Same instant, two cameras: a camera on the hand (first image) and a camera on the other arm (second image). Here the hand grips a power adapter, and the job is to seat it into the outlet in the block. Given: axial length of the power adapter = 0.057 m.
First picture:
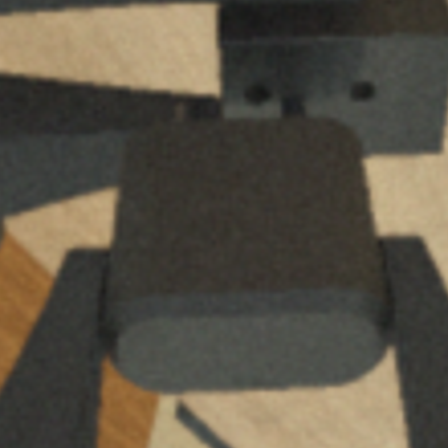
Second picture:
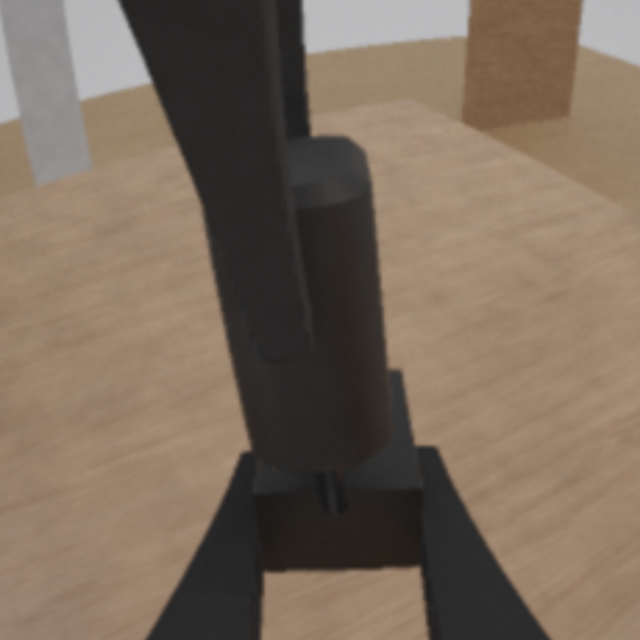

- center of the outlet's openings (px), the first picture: (310, 94)
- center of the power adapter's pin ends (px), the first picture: (240, 105)
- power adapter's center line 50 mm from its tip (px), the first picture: (246, 316)
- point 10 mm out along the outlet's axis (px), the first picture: (314, 132)
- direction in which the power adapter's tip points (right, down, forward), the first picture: [-0.08, -0.62, 0.78]
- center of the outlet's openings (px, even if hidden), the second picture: (325, 436)
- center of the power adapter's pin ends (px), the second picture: (334, 475)
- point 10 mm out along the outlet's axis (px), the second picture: (322, 393)
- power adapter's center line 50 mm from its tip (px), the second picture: (296, 206)
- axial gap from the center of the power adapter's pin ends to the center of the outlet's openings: 0 mm
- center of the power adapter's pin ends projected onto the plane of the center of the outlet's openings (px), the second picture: (335, 476)
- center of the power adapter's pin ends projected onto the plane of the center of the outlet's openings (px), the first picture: (240, 104)
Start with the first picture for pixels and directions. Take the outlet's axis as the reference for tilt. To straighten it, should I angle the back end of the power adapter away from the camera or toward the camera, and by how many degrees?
Away from the camera, 5 degrees
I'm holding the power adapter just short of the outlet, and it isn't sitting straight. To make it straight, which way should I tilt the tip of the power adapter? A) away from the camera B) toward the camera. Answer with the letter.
B
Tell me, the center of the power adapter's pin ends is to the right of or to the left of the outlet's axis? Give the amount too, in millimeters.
left, 13 mm
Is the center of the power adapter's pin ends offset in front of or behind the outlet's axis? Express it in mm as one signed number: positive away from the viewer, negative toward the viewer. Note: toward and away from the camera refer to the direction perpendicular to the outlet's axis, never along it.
2
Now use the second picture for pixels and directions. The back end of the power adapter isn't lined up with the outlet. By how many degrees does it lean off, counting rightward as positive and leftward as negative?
-5°
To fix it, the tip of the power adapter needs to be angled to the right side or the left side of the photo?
It needs to be angled to the left side.
